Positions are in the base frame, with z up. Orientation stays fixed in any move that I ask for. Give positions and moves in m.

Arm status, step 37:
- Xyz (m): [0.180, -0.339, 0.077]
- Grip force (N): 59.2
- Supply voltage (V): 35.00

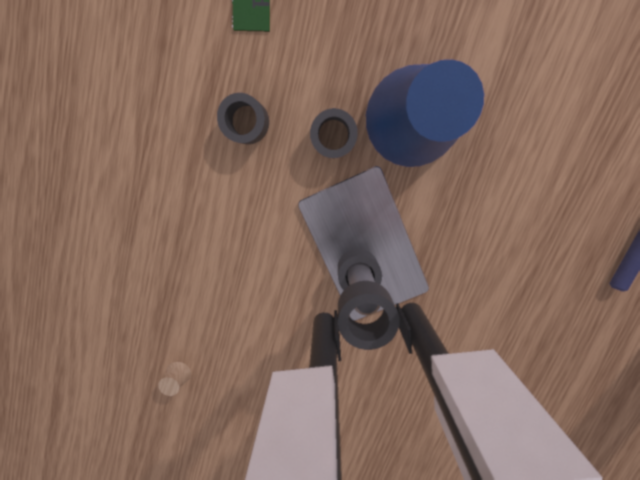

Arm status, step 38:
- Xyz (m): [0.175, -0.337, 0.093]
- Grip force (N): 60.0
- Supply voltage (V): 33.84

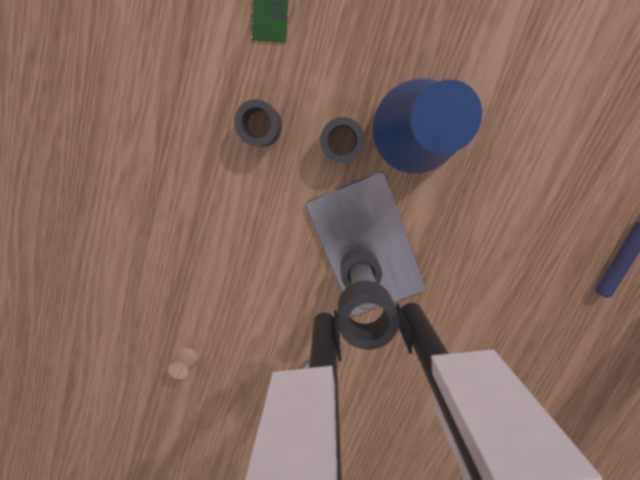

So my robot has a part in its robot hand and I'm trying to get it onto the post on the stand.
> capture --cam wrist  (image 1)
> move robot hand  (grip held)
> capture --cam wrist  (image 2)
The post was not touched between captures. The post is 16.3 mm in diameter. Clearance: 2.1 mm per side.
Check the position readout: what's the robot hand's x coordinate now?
0.175
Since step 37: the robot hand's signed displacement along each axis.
[-0.005, 0.002, 0.016]
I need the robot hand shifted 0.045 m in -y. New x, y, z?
[0.175, -0.382, 0.093]
